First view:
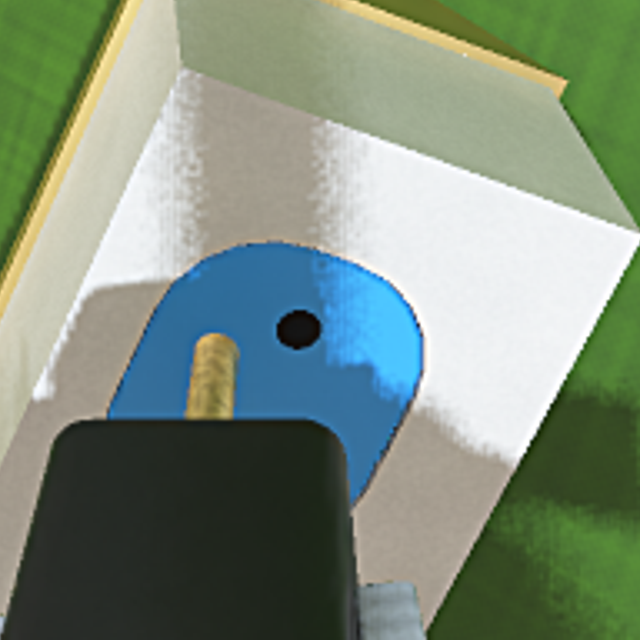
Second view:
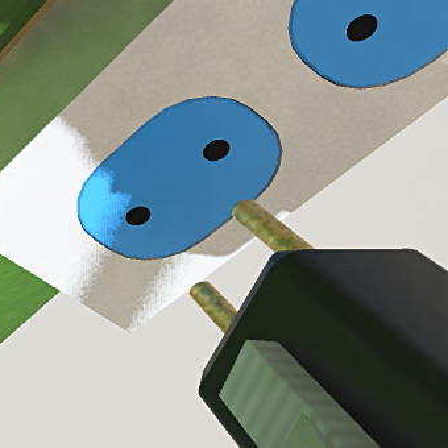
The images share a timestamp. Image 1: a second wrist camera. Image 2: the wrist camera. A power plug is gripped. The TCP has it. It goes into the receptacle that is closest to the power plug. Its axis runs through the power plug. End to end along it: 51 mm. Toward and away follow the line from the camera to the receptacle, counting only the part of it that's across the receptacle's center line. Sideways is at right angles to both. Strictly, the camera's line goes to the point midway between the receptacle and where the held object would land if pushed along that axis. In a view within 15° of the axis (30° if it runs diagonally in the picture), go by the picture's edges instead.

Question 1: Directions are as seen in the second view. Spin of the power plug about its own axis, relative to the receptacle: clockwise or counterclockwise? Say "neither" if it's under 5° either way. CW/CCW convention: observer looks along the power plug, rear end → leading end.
Counterclockwise
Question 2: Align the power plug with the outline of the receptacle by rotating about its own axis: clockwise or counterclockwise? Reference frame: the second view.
Clockwise
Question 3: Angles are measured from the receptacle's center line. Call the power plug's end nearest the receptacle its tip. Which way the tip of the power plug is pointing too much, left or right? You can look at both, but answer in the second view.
It points too much to the left.
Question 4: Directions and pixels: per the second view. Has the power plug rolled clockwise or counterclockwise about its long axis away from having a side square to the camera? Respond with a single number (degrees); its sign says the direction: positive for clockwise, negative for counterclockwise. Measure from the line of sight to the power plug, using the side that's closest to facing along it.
-35.9
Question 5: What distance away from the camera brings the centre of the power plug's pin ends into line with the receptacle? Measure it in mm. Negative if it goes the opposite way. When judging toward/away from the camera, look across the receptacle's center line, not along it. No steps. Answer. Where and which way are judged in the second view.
-7.0
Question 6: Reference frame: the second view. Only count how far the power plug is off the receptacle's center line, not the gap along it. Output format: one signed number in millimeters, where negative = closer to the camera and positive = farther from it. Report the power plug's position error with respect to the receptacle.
7.0
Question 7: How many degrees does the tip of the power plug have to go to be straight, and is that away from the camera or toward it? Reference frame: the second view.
7.4°, away from the camera
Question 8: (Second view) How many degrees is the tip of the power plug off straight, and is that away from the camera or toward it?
7.4°, toward the camera
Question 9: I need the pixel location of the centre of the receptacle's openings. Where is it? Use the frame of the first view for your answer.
(263, 402)
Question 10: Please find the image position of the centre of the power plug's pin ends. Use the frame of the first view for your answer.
(226, 433)
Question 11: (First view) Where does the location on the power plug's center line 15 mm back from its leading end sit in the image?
(213, 552)
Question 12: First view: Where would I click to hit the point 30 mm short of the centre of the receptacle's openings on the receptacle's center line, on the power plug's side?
(299, 637)
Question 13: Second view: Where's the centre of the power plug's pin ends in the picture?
(219, 249)
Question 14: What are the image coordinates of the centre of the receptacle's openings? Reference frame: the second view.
(176, 184)
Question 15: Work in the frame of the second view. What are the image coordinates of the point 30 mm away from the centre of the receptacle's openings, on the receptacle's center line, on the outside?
(282, 300)
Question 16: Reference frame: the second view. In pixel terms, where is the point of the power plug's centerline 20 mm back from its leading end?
(316, 340)
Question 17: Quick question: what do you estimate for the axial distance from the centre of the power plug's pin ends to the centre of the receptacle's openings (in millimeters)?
11.2
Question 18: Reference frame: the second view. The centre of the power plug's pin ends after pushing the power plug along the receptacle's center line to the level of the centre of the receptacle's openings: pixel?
(185, 211)
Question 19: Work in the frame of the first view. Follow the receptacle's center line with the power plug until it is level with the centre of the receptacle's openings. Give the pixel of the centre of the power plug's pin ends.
(218, 359)
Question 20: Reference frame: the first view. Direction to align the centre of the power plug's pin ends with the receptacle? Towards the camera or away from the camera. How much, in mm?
6.0 mm away
